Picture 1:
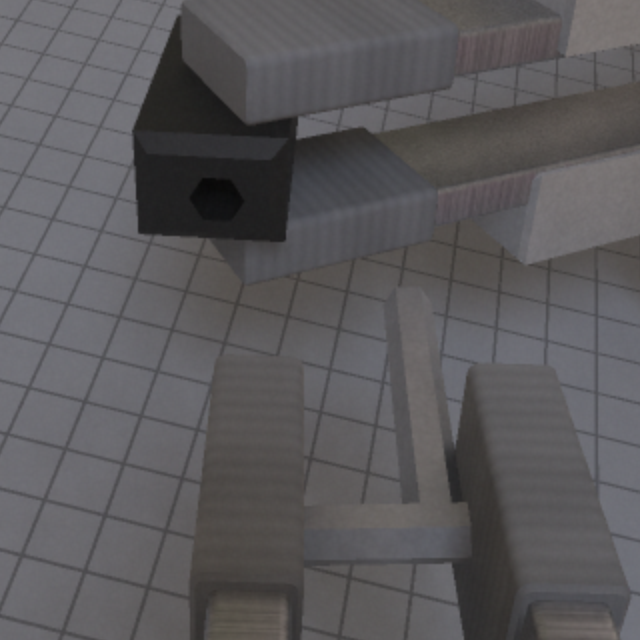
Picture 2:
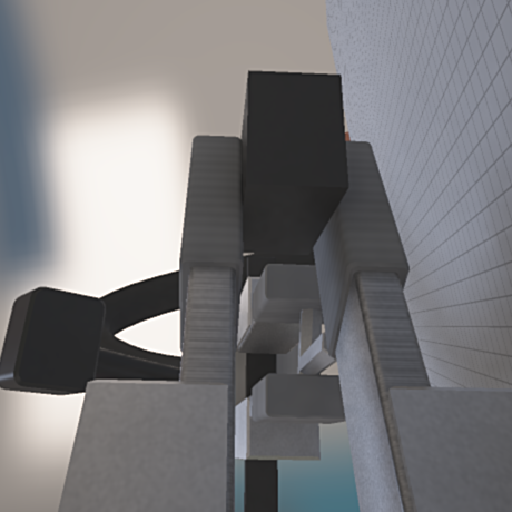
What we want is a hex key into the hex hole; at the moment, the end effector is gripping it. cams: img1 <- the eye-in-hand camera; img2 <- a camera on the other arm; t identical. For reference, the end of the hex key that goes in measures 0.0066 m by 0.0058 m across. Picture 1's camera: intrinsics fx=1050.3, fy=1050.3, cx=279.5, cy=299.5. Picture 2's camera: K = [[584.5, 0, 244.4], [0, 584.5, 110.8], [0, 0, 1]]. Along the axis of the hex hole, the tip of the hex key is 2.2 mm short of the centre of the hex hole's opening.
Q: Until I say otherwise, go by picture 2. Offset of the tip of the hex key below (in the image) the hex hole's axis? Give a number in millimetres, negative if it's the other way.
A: +27
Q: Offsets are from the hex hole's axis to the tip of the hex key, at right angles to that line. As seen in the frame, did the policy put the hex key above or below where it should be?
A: Below
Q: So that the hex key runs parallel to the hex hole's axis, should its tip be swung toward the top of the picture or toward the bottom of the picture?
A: down
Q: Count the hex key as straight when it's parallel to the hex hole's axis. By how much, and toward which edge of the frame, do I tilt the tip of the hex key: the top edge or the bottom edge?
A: 2.2° toward the bottom edge
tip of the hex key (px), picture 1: x=407, y=302
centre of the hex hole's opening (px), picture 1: x=216, y=199
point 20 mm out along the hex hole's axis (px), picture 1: x=198, y=284
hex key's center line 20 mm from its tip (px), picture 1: x=419, y=398
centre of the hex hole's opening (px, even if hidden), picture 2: x=273, y=216
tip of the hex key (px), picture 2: x=335, y=342
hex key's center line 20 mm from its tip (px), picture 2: x=321, y=355
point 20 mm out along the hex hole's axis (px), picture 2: x=266, y=239
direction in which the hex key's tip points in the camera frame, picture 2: [0.04, -0.50, -0.87]
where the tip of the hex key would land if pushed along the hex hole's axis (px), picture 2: x=337, y=341
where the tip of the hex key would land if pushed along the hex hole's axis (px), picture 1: x=406, y=292
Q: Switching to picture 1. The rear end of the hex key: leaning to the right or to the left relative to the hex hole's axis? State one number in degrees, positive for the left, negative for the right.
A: -2.2
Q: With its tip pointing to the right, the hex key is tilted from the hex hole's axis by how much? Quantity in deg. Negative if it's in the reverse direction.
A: -2.2
